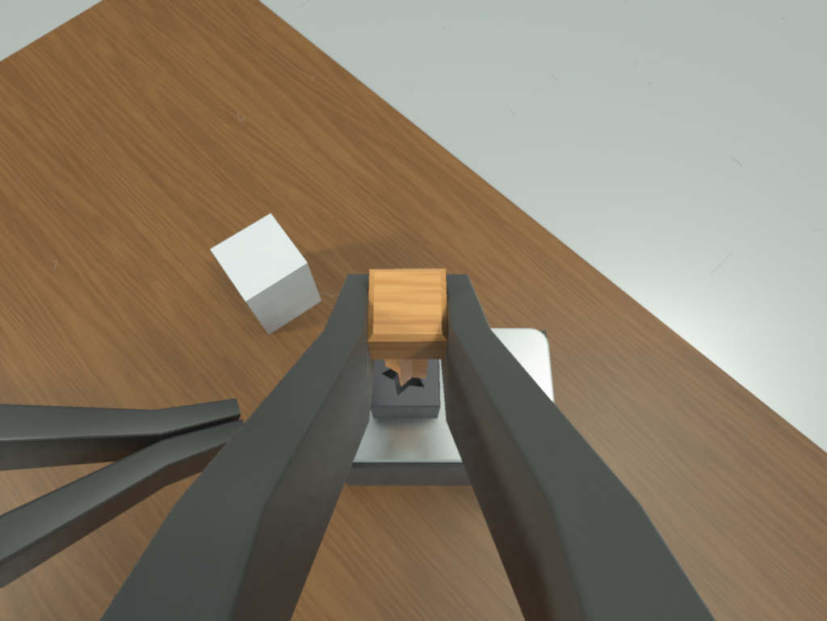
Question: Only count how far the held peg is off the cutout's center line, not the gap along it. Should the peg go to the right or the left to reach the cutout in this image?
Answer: The left

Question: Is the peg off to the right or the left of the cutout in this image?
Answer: The right

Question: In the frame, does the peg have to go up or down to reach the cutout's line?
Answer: It has to go up in the frame.

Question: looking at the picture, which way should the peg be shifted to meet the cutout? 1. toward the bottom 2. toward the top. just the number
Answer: 2
